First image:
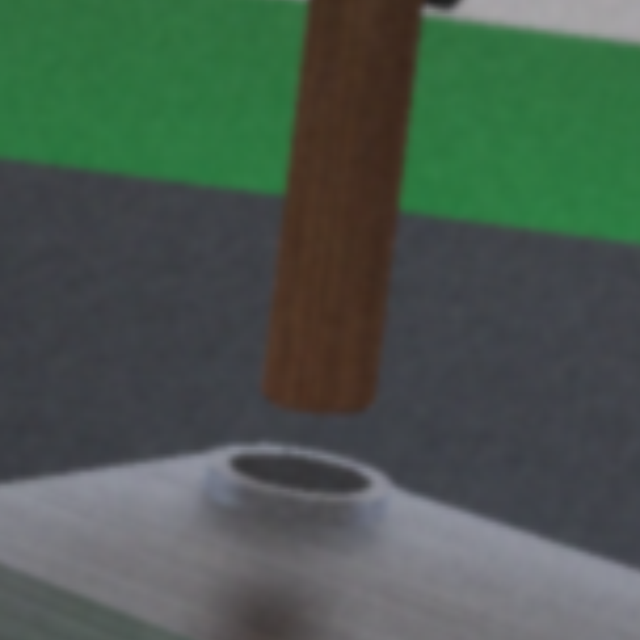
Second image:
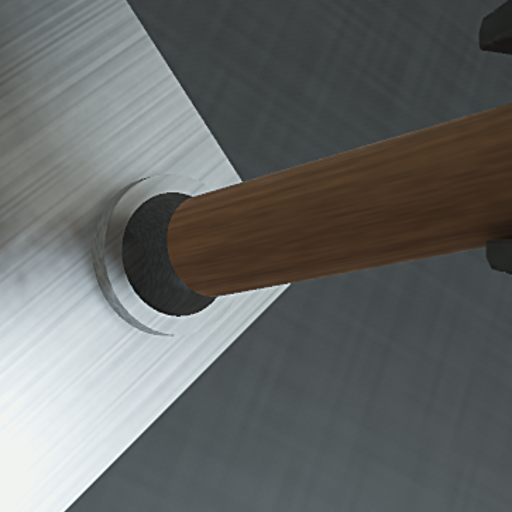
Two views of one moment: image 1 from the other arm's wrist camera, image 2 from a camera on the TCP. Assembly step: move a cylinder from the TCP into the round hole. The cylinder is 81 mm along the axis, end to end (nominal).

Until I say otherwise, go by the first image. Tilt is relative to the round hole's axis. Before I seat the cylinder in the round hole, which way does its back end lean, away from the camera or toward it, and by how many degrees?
Away from the camera, by 3 degrees.

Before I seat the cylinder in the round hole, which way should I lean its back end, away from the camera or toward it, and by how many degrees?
Toward the camera, by 3 degrees.

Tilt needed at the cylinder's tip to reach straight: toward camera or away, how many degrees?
Away, 3°

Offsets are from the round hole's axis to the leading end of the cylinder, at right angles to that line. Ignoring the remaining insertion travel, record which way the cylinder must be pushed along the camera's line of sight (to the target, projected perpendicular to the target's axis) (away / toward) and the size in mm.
Away, 1 mm

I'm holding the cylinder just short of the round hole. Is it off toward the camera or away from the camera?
It's off toward the camera.

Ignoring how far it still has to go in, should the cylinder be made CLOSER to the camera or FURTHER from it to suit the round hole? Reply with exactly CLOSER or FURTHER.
FURTHER

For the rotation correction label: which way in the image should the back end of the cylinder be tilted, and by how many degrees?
Right, 5°

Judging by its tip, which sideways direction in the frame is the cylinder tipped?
Right

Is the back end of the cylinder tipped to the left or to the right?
left
